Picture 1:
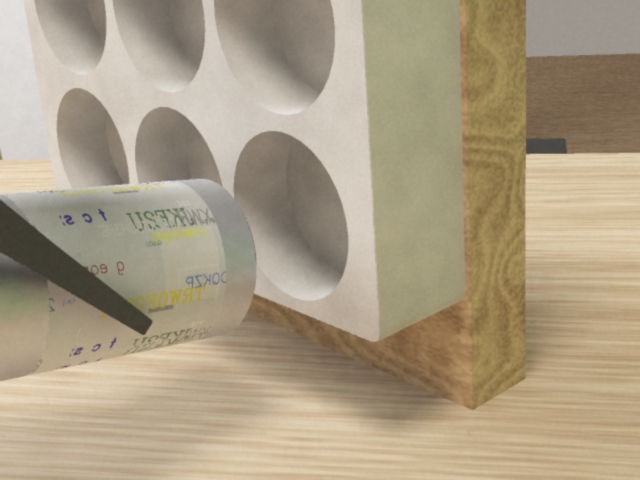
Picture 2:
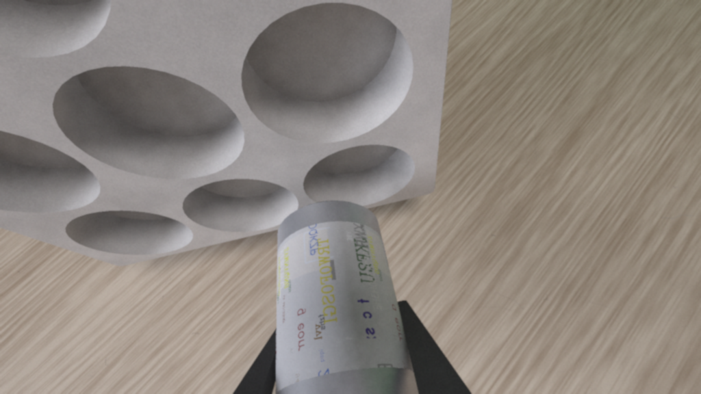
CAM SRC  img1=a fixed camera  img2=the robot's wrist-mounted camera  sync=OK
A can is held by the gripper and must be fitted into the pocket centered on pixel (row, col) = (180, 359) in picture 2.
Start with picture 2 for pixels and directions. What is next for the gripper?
Swing the can's rear end 11 degrees away from the viewer, pivoting on its leading end. Shift the can 22.1 mm to the right and 18.3 mm toward the viewer. Then push it straight in.
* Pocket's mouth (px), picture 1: x=287, y=217
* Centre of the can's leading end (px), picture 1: x=210, y=257
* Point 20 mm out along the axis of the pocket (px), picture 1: x=243, y=232
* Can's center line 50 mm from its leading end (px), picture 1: x=89, y=274
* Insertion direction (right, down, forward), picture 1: [0.74, -0.28, 0.61]
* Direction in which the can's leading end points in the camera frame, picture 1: [0.73, -0.10, 0.67]
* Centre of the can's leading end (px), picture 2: x=328, y=230
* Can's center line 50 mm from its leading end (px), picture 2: x=338, y=316
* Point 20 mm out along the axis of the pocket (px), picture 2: x=366, y=212
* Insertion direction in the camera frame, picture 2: [-0.16, -0.86, 0.48]
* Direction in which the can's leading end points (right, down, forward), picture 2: [-0.14, -0.76, 0.64]
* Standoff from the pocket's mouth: 18.3 mm
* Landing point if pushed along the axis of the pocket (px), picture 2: x=324, y=202
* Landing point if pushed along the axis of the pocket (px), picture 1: x=249, y=242
